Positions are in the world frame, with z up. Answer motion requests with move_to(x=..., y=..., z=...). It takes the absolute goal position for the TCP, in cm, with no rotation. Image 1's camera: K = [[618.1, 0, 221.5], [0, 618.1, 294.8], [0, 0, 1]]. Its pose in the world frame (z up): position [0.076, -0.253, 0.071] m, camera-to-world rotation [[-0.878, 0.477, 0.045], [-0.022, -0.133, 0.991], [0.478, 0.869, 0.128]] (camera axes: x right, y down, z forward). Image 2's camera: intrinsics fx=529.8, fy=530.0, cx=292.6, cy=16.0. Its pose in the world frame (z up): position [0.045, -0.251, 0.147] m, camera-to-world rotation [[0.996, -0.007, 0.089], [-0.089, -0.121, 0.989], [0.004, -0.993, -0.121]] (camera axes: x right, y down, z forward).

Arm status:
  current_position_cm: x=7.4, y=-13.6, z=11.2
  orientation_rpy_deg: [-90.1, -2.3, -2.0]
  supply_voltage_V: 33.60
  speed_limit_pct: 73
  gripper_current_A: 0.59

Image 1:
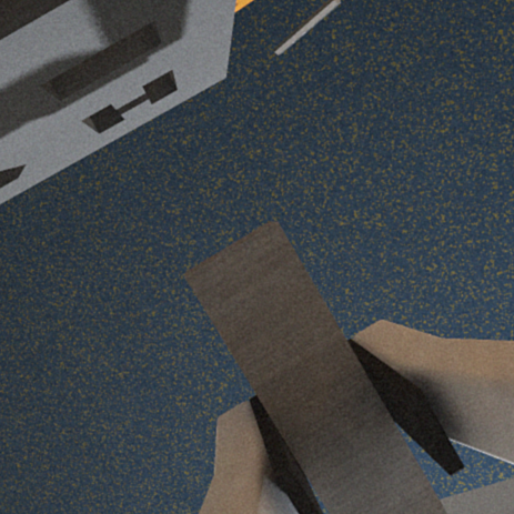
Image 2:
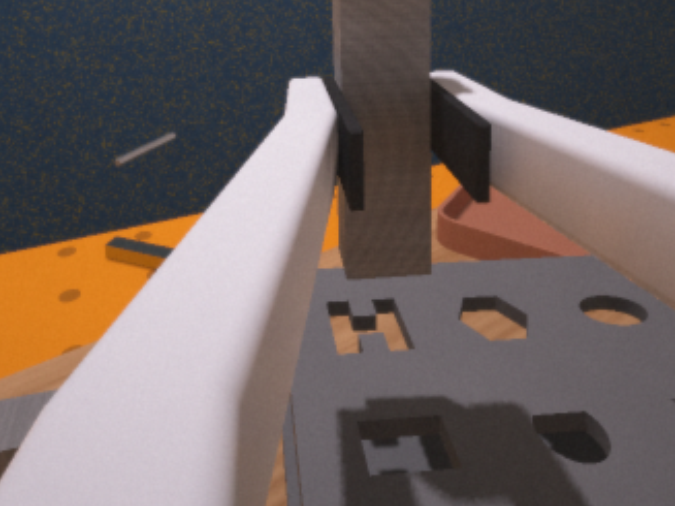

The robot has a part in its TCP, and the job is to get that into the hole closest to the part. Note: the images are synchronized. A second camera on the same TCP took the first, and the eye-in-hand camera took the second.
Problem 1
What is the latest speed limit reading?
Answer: 73%
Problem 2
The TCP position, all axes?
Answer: x=7.4, y=-13.6, z=11.2
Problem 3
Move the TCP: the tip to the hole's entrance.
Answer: move_to(x=7.7, y=-14.7, z=7.7)
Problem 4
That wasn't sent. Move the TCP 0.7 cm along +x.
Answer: move_to(x=8.1, y=-13.6, z=11.2)
